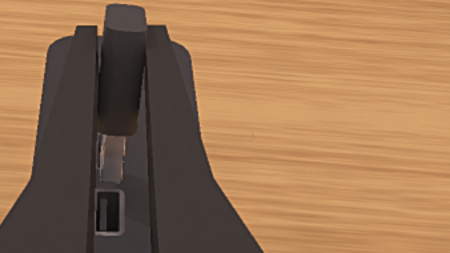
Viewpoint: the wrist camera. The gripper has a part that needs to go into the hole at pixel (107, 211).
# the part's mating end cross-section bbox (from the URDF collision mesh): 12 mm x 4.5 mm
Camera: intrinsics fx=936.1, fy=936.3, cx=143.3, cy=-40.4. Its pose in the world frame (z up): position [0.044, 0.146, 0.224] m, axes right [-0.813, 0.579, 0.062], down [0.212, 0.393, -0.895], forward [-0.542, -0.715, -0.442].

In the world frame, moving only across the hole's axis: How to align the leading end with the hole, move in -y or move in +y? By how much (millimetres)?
+y, 7.1 mm
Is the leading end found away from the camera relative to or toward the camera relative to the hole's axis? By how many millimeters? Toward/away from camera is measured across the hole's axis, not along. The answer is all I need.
Away, 8.8 mm
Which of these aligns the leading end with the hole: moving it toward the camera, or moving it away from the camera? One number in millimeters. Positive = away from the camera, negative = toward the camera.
-8.8
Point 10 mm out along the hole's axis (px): [110, 174]
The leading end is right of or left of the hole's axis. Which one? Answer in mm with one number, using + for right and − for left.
+0.1
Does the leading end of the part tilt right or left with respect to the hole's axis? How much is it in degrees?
Left, 2 degrees
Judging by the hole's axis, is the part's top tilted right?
Yes
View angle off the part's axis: 62 degrees
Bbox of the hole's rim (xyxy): [95, 191, 119, 232]
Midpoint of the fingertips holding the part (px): [121, 50]
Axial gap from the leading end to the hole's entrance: 4.2 mm
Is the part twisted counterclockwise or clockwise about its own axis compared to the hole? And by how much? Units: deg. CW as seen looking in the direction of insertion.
0 degrees
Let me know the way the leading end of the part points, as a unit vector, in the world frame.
[0.14, 0.12, -0.98]
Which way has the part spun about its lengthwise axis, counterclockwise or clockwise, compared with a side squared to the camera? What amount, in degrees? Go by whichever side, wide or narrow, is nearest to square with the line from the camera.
Counterclockwise, 3 degrees
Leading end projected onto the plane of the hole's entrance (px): [109, 184]
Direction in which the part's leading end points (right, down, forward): [-0.10, 0.96, 0.27]
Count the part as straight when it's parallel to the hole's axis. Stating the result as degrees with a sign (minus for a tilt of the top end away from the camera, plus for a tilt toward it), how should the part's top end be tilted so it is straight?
+11°
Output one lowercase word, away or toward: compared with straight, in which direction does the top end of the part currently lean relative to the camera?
away
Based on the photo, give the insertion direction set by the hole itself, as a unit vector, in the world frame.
[0.00, 0.00, -1.00]
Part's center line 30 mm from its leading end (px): [123, 40]
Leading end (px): [110, 169]
